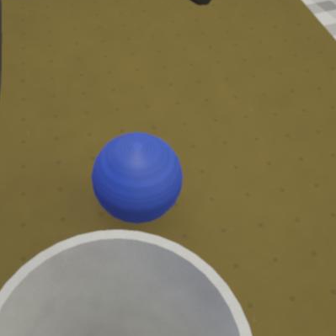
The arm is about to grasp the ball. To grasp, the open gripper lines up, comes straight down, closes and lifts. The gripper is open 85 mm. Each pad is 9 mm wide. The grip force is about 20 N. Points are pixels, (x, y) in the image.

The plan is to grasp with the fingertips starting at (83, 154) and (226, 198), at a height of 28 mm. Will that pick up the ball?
Yes
